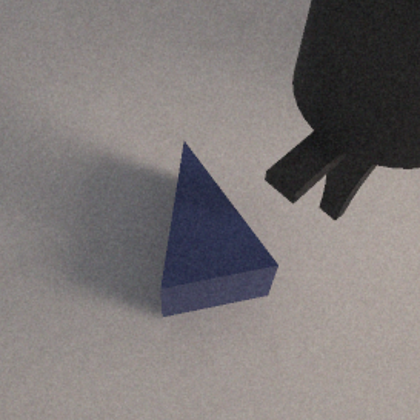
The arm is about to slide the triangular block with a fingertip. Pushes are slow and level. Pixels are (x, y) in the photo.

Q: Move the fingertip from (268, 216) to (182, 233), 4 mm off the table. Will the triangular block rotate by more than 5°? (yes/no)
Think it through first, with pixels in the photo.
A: In the photo, it goes mostly left.
The center of mass is at (205, 244). Projected to the push's height, it's at (204, 256).
The push's line passes above the center of mass.
Pushing left, above the center of mass, turns it counterclockwise.
Answer: yes
